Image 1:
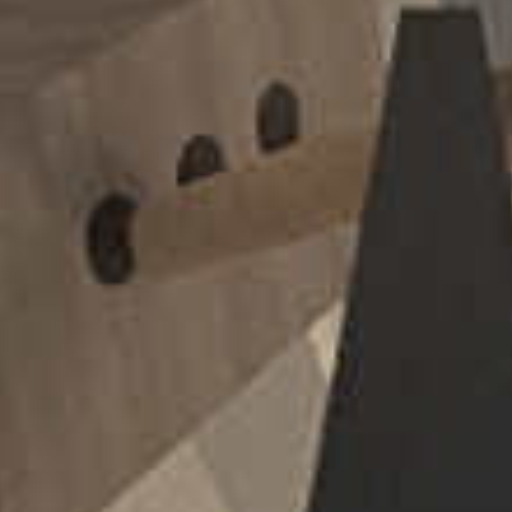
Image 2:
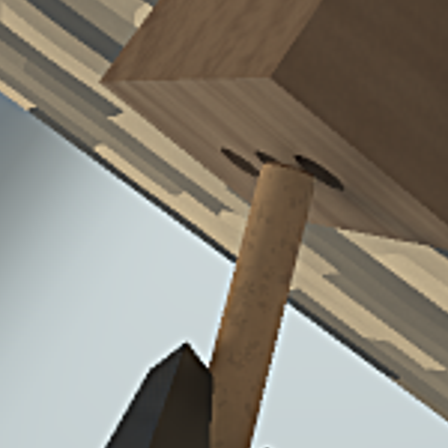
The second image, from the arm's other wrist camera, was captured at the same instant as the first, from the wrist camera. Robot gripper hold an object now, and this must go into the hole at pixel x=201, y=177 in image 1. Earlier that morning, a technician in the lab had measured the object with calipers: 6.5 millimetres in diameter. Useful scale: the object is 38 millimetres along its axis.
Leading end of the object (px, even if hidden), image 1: x=160, y=242
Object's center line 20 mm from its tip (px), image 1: x=353, y=174
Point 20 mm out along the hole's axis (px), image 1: x=430, y=178
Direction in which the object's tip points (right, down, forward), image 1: [-0.73, 0.33, 0.60]
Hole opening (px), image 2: x=278, y=168
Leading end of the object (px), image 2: x=289, y=169
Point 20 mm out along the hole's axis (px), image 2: x=182, y=315
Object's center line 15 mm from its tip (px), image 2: x=255, y=304
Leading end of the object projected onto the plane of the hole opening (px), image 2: x=294, y=162
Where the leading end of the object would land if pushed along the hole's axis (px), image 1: x=148, y=241
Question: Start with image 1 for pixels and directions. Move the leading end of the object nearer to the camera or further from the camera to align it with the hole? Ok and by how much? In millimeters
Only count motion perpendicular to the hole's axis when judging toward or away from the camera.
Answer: Further, 6.5 mm
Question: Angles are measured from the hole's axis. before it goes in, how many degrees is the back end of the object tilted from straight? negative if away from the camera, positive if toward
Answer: +12°
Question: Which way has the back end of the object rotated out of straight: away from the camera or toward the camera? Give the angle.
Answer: Toward the camera, 12°
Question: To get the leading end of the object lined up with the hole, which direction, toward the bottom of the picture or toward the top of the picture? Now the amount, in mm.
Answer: Up, 4.8 mm
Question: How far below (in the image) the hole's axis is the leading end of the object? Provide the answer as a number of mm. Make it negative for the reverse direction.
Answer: +4.8
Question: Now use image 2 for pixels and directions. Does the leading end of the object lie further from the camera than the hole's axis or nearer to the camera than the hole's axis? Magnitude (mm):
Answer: Nearer, 8.0 mm
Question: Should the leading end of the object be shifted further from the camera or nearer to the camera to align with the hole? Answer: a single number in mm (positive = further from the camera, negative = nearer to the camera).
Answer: +8.0
